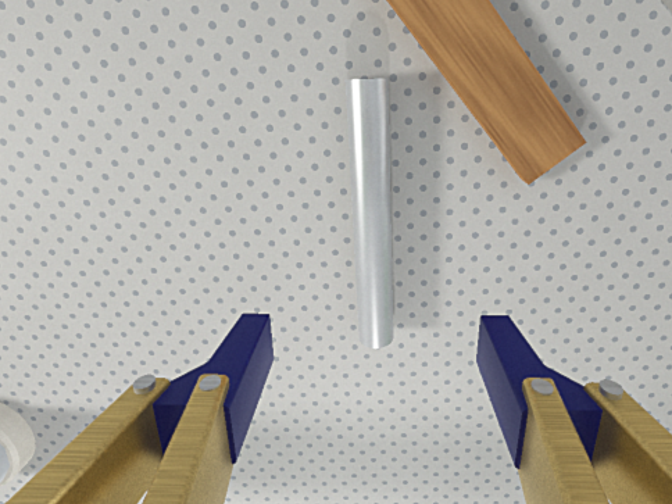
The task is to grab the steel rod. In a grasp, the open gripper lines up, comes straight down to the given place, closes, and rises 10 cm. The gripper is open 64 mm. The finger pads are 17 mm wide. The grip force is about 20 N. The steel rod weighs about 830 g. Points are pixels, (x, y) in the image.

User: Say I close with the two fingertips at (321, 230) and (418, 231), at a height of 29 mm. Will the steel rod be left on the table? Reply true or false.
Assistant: true
